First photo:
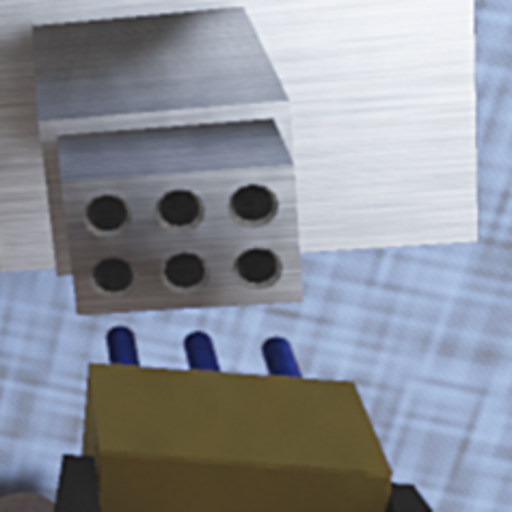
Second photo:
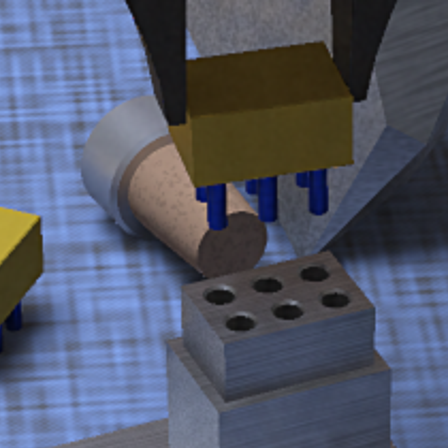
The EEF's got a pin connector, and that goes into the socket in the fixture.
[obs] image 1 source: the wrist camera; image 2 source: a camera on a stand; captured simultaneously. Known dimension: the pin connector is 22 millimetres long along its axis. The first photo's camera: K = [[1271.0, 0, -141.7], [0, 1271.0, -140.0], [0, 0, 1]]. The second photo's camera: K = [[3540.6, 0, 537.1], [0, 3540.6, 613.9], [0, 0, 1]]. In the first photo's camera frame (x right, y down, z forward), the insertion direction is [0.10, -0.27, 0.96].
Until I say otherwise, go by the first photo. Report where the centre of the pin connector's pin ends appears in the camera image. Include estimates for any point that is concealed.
[194, 376]
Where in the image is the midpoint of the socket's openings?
[182, 242]
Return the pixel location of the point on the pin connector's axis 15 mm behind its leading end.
[220, 481]
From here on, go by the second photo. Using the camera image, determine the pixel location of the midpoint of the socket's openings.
[277, 296]
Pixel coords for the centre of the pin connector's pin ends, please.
[261, 203]
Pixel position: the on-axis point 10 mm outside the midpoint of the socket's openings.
[277, 242]
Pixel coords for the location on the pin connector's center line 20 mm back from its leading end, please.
[258, 92]
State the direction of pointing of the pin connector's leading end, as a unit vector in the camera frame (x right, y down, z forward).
[-0.03, 0.77, 0.63]
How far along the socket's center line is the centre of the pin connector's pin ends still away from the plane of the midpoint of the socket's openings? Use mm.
11.9 mm
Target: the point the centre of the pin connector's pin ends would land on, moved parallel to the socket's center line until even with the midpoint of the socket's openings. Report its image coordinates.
[262, 267]
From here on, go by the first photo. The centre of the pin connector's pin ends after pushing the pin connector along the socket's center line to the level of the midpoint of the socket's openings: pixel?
[178, 307]
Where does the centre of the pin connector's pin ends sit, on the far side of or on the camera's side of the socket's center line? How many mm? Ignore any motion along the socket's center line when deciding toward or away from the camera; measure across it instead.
Far side, 8.2 mm
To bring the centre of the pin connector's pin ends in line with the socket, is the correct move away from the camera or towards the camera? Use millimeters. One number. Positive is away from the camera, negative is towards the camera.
-8.2
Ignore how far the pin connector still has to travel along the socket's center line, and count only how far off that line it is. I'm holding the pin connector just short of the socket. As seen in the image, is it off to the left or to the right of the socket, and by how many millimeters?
To the left, 2.1 mm
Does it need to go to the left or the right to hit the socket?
right
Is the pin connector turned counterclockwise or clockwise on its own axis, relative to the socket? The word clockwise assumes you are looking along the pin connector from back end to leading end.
Clockwise
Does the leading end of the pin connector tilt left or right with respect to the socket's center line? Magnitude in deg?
Left, 0.8 deg
